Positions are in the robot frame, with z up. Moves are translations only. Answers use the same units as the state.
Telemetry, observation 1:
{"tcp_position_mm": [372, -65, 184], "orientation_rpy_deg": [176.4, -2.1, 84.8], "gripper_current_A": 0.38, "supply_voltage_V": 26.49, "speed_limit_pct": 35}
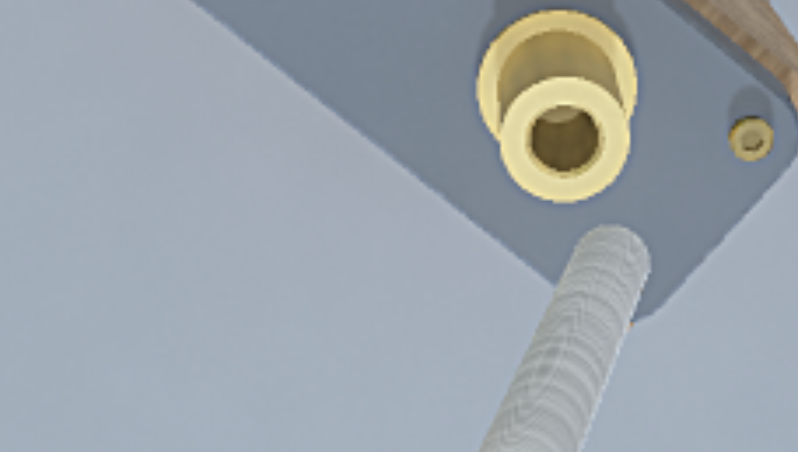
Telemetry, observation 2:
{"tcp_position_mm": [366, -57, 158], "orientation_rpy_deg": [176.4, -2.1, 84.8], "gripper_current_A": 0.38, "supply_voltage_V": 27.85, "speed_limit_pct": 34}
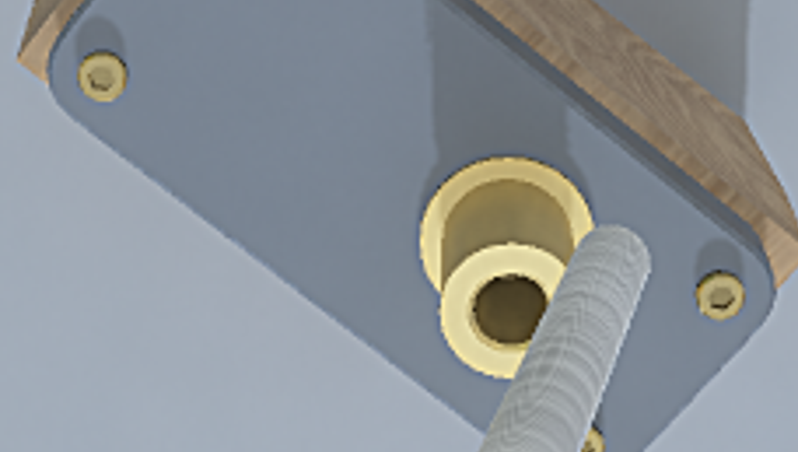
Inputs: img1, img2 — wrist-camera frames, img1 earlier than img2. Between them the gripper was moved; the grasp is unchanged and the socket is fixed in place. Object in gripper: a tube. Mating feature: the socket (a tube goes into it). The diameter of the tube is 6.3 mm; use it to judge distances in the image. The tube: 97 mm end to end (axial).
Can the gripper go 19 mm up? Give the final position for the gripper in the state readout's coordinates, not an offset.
[366, -57, 177]
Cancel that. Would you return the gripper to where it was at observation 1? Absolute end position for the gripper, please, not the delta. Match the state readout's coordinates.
[372, -65, 184]
